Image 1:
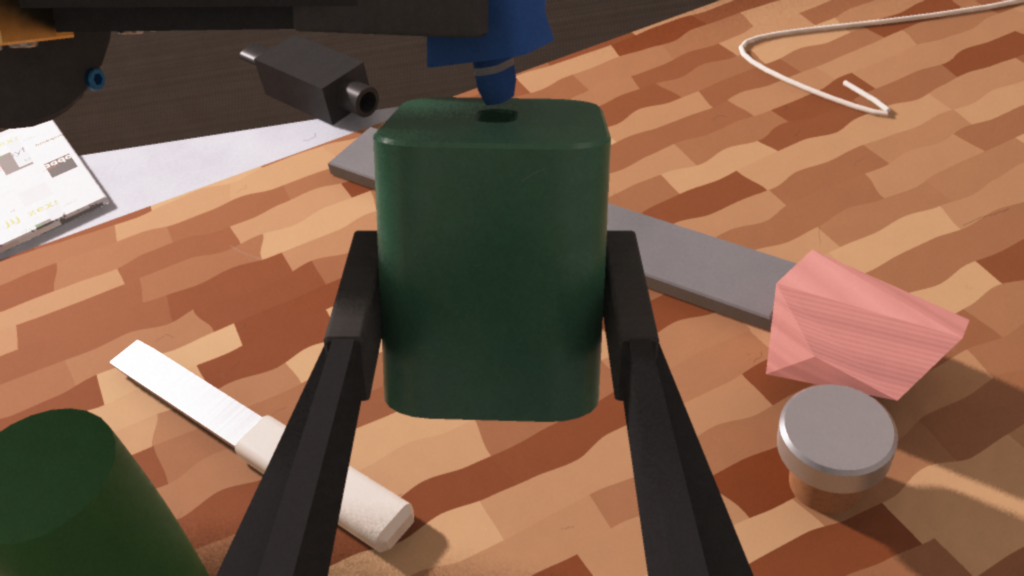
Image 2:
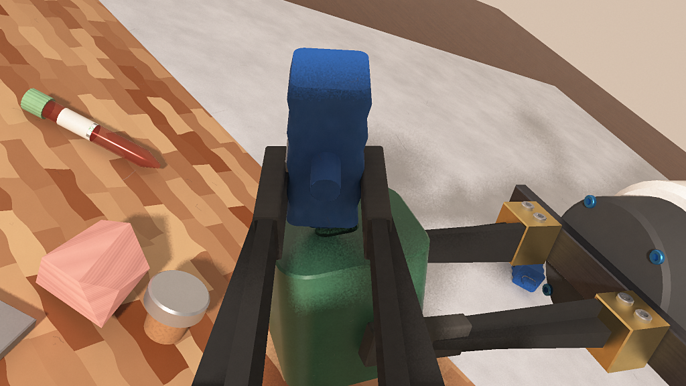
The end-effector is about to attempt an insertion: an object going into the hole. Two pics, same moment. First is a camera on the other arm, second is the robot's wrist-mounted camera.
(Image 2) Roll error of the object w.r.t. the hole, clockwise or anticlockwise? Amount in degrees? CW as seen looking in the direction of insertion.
clockwise, 17.3°
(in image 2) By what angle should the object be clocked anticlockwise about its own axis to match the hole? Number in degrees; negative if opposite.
+17.3
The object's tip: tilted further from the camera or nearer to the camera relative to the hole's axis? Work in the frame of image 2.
further
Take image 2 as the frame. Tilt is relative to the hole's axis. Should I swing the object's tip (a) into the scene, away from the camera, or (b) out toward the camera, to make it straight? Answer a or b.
b
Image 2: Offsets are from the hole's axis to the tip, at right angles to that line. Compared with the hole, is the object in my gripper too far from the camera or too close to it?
It's too close to the camera.
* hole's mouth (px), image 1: (496, 115)
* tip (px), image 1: (500, 100)
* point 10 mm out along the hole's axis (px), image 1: (497, 54)
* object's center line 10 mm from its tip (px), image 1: (490, 40)
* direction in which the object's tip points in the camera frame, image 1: [0.16, 0.92, 0.35]
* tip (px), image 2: (321, 223)
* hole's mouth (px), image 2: (336, 227)
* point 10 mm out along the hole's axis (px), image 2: (336, 197)
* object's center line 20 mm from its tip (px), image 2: (324, 169)
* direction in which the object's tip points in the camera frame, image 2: [-0.06, 0.73, 0.68]
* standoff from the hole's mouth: 2 mm
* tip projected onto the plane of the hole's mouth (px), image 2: (321, 229)
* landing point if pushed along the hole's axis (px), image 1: (499, 111)
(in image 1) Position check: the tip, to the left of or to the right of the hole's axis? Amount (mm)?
right, 1 mm
